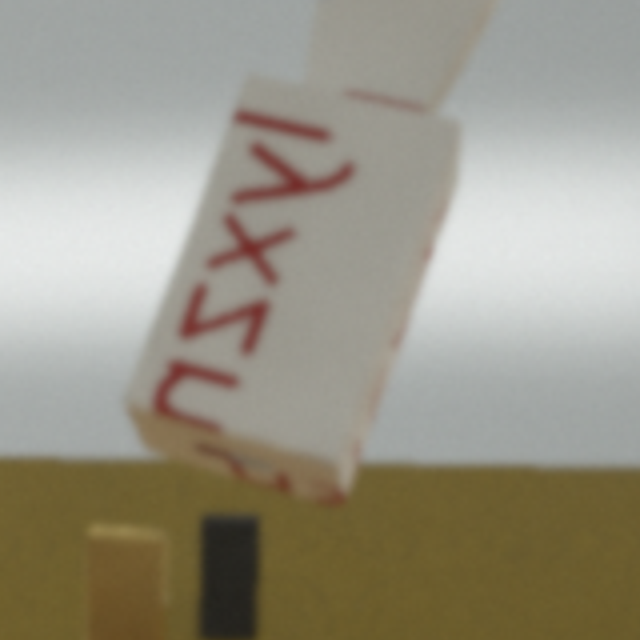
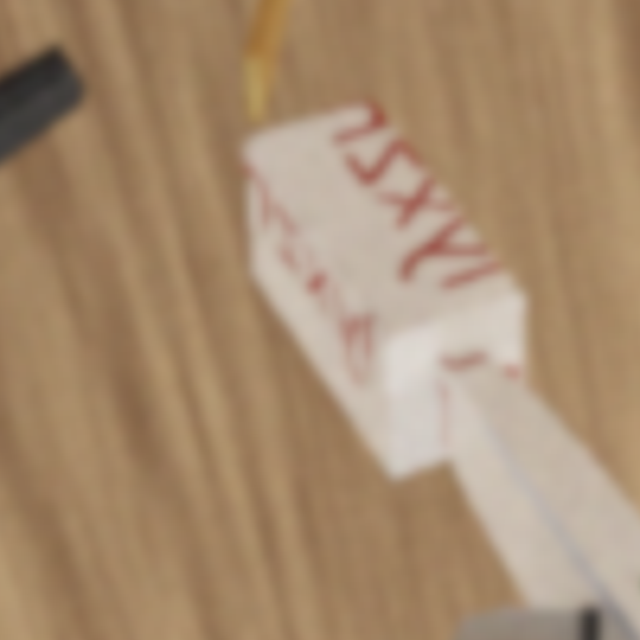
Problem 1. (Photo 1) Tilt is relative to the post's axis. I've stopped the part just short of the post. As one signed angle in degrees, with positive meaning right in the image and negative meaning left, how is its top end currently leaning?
19.1°
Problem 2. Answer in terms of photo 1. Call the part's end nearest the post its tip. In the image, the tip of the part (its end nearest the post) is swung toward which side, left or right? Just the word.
left
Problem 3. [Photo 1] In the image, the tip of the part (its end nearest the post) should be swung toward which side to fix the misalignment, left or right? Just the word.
right
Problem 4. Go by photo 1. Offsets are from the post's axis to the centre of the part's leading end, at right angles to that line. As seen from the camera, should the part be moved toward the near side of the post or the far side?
near
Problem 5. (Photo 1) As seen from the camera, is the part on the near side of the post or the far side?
far
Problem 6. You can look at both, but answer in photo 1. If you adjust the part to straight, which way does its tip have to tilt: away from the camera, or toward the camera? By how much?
Away from the camera, 27.5 degrees
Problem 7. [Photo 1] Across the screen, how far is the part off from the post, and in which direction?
6.9 mm to the right
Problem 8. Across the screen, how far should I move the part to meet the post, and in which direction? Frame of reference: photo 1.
6.9 mm to the left
